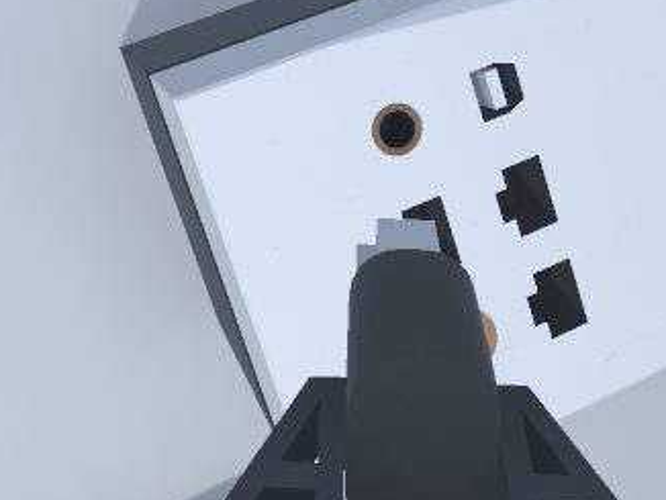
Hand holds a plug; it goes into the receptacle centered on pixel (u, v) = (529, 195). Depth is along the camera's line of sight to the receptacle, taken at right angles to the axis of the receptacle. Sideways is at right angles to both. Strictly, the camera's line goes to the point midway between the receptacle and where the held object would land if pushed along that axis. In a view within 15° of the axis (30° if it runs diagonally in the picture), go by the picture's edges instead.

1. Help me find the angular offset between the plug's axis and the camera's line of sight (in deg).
25.5°
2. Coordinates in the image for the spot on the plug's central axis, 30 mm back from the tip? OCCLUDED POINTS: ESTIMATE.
(418,415)
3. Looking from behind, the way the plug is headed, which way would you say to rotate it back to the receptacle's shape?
Counterclockwise.
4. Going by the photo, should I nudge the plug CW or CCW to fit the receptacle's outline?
Nudge it 19.0° CCW.
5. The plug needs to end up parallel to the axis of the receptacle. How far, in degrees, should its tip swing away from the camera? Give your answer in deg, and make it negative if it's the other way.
-10.7
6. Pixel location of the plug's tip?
(403,264)
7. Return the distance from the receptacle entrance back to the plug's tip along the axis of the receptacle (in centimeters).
3.9 cm
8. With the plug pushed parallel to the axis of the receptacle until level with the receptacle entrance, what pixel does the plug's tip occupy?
(315,193)
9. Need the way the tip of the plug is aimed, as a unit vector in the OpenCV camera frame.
[0.04, -0.23, 0.97]
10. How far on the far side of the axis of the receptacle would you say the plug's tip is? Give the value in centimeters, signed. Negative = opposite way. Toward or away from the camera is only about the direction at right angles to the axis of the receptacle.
-3.3
